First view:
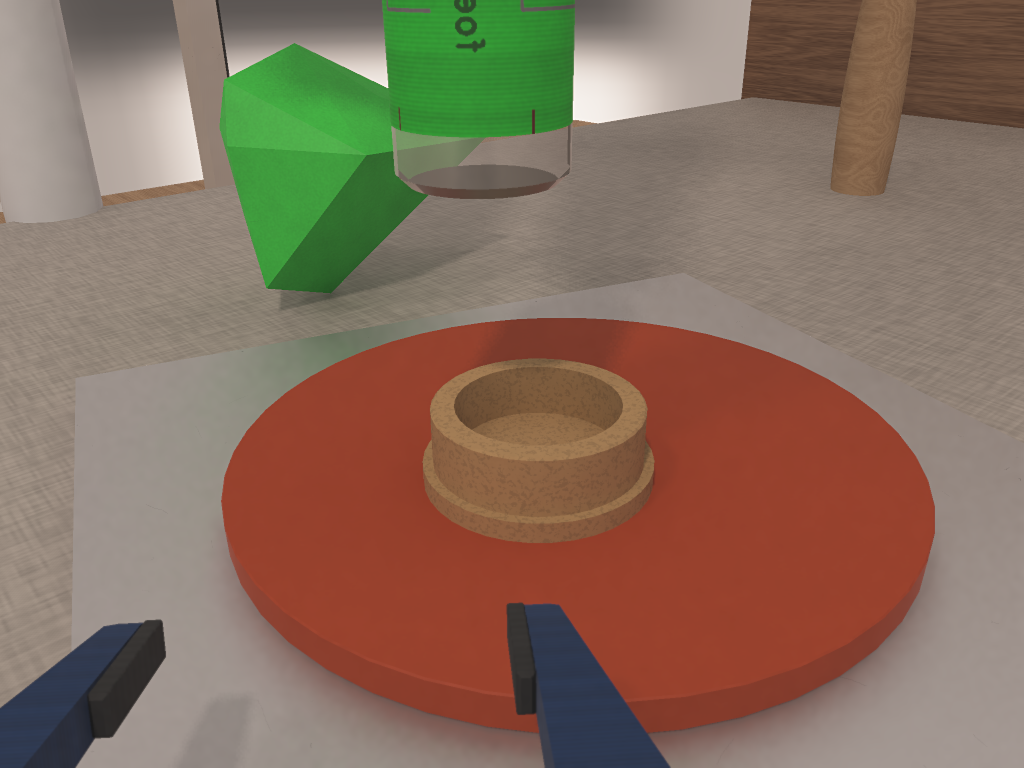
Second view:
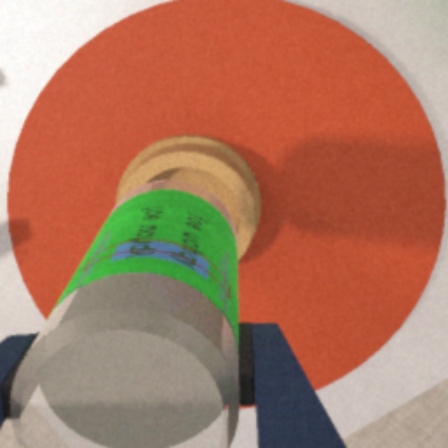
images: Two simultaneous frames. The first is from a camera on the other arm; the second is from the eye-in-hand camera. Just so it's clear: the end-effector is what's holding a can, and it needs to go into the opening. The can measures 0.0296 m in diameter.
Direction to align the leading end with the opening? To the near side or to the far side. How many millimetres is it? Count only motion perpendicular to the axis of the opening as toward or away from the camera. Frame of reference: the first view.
near side, 1 mm
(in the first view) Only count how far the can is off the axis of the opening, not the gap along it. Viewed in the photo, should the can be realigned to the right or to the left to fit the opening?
Right
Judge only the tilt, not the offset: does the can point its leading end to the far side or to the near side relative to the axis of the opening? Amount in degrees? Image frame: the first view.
0°
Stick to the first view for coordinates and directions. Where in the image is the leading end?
(483, 180)
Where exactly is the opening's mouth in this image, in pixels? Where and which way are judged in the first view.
(538, 402)
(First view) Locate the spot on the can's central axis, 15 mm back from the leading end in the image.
(481, 87)
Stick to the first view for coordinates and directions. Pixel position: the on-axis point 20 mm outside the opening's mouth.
(538, 303)
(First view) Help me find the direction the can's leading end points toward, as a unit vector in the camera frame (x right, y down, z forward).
[0.01, 0.90, 0.44]
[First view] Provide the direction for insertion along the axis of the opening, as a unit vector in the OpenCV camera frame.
[0.01, 0.90, 0.44]
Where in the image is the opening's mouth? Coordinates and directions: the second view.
(186, 219)
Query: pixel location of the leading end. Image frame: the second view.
(171, 239)
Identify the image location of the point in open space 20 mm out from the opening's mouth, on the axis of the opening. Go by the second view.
(180, 243)
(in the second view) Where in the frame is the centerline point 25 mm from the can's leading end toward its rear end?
(159, 287)
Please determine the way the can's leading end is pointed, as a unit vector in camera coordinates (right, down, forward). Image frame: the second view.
[-0.07, -0.23, 0.97]
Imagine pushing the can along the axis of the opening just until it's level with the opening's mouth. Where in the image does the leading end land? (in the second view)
(185, 188)
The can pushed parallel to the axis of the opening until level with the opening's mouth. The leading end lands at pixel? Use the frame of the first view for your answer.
(489, 400)
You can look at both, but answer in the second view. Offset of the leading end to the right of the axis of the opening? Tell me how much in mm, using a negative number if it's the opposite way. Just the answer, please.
-2
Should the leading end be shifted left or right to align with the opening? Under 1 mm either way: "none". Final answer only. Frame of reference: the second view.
right
